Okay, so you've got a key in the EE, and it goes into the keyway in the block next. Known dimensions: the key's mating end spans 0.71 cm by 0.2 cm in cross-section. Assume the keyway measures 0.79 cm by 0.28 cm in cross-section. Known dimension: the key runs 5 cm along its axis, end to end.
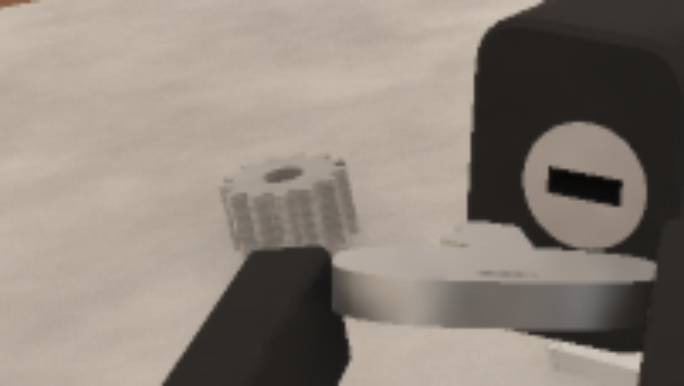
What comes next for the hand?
Swing the key's rear end 26° left and 10° down in the image, pivoting on its tip. Twist it 5° clockwise, as seen from its rear end. Shift the key 2.1 mm right and 1.1 mm down in the image. Then guide it straight in.
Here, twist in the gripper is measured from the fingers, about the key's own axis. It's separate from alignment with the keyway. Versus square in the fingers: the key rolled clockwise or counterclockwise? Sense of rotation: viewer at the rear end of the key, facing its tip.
Clockwise
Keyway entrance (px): (584, 186)
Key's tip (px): (476, 233)
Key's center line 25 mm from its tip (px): (489, 263)
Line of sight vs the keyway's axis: 25°
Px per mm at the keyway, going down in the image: 9.8
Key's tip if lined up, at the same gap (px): (499, 247)
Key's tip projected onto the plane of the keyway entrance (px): (564, 174)
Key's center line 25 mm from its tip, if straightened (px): (347, 319)
